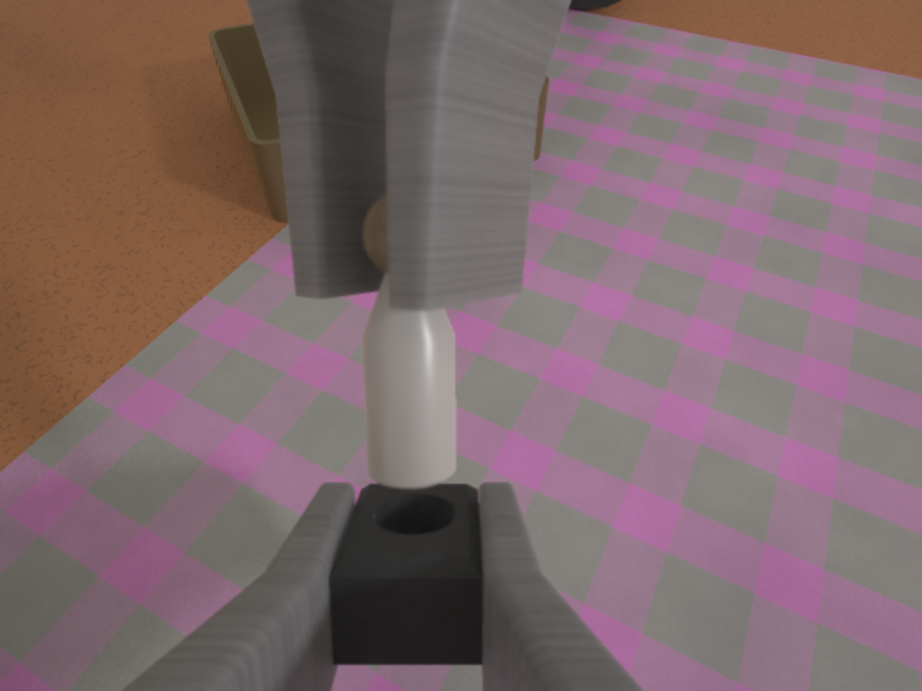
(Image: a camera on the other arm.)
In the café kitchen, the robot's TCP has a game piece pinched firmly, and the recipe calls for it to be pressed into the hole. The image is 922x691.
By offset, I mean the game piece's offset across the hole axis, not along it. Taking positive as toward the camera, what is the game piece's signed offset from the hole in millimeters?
+8.6 mm

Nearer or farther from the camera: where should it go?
farther

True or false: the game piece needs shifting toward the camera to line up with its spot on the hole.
False
